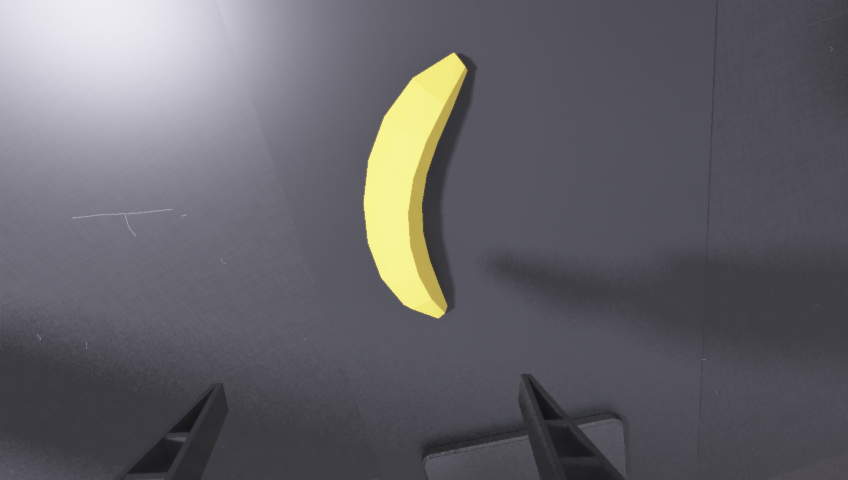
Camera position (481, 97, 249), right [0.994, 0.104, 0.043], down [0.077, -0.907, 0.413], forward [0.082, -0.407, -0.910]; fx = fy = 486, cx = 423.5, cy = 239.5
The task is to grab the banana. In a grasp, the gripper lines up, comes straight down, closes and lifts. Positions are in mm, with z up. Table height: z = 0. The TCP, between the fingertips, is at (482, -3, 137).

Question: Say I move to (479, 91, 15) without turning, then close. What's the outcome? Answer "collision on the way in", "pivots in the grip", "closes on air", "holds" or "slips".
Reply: closes on air

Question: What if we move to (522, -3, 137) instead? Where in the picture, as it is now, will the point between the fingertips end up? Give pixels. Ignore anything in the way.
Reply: (508, 399)

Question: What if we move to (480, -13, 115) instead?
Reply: (370, 369)

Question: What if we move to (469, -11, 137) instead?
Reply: (330, 410)

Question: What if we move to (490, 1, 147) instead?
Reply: (403, 409)
